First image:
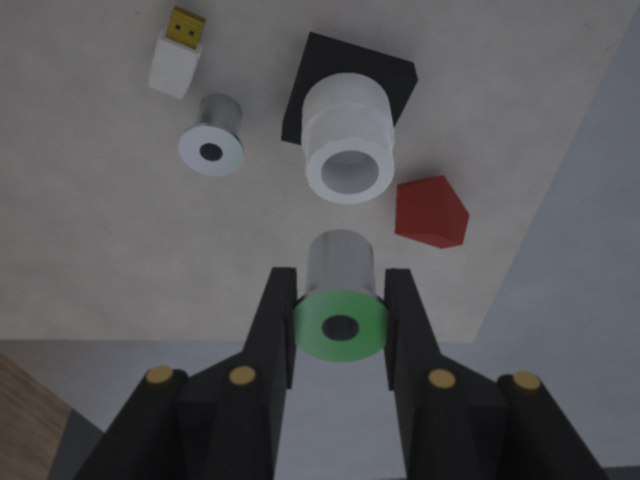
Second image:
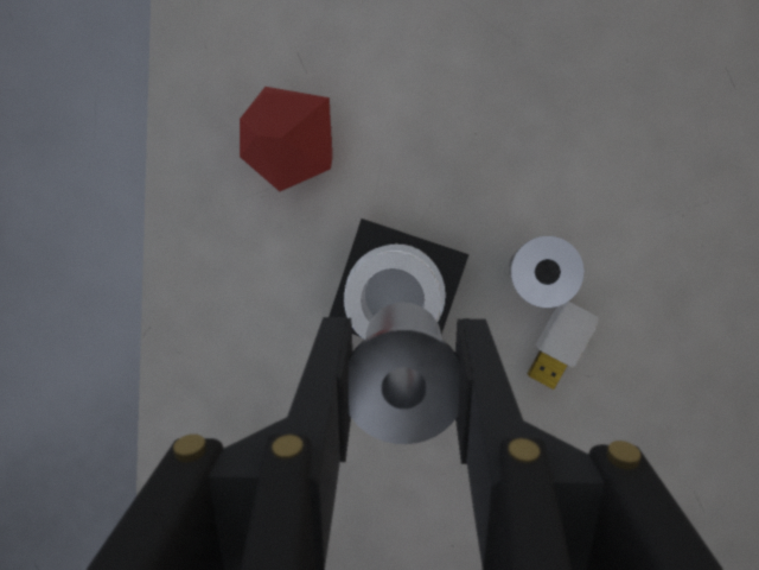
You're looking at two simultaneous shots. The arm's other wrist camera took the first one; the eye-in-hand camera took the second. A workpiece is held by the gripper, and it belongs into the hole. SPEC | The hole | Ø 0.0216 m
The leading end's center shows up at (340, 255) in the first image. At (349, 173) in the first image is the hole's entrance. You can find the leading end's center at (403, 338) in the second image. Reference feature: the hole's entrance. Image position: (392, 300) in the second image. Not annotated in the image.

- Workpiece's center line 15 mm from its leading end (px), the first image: (340, 289)
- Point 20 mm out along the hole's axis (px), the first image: (352, 212)
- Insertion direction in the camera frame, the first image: [-0.01, -0.73, 0.68]
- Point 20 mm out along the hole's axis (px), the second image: (389, 307)
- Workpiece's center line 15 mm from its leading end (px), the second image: (403, 361)
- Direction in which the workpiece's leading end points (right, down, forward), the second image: [0.02, -0.24, 0.97]
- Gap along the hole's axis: 42.9 mm
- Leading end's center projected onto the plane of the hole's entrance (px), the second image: (406, 316)
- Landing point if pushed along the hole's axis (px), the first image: (337, 162)
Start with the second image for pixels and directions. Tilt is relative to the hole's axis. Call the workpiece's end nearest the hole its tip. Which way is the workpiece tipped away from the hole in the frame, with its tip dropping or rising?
rising
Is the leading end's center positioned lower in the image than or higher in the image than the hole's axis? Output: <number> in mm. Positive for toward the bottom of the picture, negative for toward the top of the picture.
5.2
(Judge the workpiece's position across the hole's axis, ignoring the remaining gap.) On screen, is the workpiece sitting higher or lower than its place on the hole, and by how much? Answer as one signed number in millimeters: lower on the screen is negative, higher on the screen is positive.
-5.2 mm
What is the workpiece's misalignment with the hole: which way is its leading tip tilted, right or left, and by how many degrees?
Left, 2 degrees
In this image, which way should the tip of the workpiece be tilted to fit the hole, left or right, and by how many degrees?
Right, 2 degrees
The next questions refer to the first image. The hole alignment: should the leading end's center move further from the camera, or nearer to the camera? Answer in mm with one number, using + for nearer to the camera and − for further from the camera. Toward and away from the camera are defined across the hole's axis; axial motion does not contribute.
-5.4
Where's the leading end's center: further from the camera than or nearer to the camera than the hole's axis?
Nearer
